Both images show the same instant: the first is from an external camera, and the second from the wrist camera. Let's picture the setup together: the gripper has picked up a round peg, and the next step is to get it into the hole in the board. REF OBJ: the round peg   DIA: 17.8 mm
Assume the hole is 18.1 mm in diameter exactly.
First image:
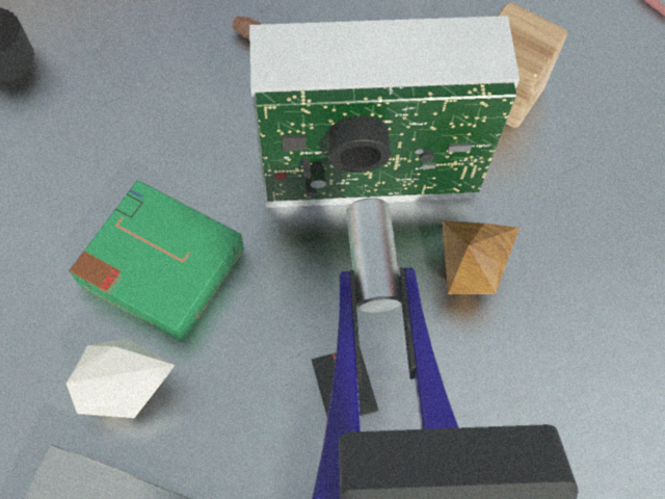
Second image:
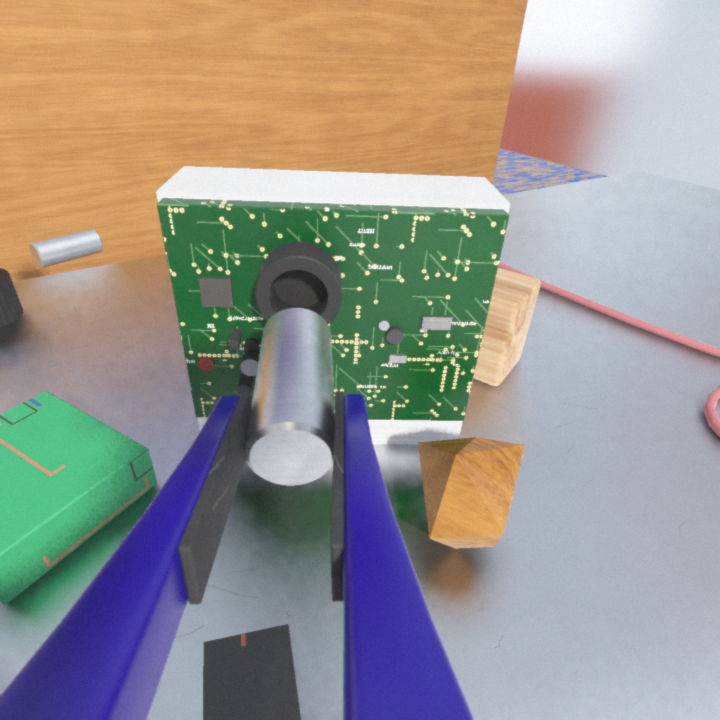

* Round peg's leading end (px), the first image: (367, 206)
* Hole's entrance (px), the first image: (360, 157)
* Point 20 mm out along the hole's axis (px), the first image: (363, 199)
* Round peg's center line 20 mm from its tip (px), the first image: (373, 251)
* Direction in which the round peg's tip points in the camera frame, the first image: [-0.10, -0.93, 0.37]
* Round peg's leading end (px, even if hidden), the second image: (297, 335)
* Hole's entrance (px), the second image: (298, 297)
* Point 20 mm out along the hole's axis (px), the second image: (293, 331)
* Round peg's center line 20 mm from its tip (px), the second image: (294, 383)
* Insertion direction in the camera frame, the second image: [-0.03, -0.56, 0.82]
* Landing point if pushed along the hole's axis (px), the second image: (302, 294)
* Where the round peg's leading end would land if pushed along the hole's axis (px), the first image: (363, 156)

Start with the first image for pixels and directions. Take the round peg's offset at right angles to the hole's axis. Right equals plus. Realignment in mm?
-1.4 mm

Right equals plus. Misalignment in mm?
1.4 mm

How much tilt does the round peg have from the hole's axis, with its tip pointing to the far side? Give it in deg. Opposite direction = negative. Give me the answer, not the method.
-2.8

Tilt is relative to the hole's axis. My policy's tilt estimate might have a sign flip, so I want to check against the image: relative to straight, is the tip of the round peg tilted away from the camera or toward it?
The tip is tilted toward the camera.

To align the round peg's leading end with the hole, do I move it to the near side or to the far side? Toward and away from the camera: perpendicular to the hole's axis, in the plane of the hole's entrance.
Far side

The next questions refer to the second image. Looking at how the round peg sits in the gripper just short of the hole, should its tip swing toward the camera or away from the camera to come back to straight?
Its tip should swing 2.3° away from the camera.

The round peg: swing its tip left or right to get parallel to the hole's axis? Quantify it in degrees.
2.5 degrees right

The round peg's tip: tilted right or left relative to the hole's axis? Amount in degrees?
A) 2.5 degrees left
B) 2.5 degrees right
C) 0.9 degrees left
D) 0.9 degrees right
A
